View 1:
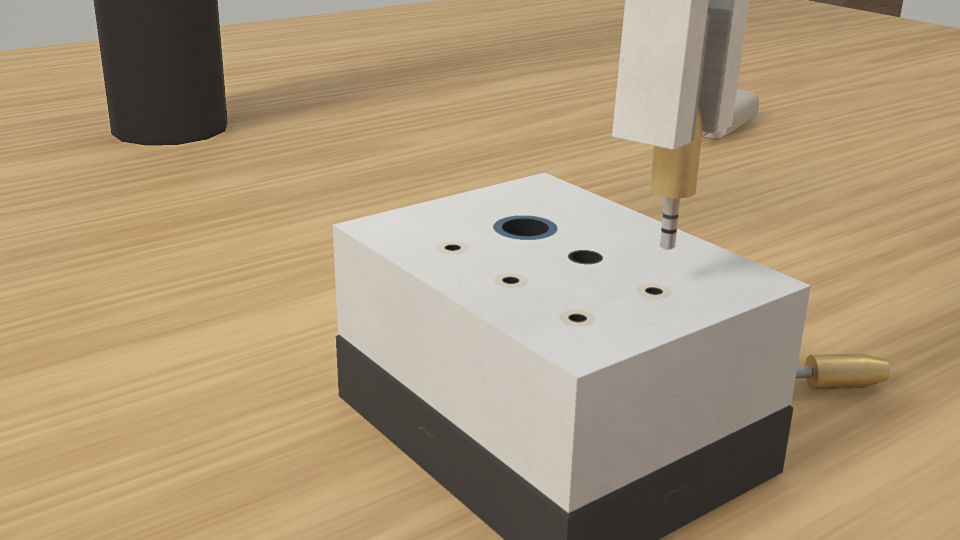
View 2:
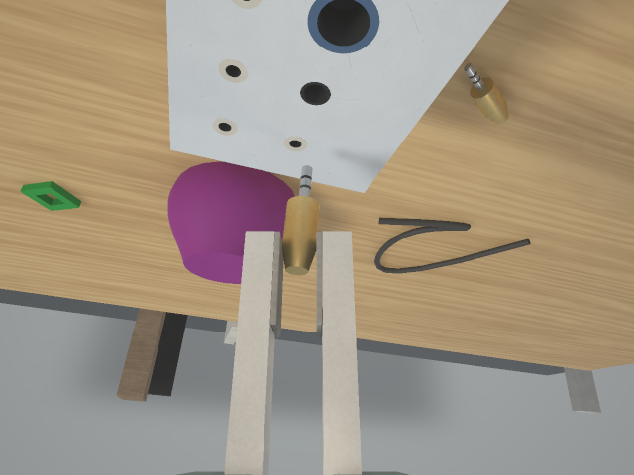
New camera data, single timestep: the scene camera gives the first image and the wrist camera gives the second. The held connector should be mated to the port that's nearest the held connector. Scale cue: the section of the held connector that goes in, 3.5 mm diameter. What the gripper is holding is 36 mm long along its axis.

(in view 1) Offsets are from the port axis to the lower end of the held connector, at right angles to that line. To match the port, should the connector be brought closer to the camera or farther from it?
Closer
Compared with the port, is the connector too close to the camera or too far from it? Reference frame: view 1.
Too far
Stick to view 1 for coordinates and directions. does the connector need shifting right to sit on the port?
no
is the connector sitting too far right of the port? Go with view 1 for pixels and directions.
yes
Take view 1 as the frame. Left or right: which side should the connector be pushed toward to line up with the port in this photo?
left
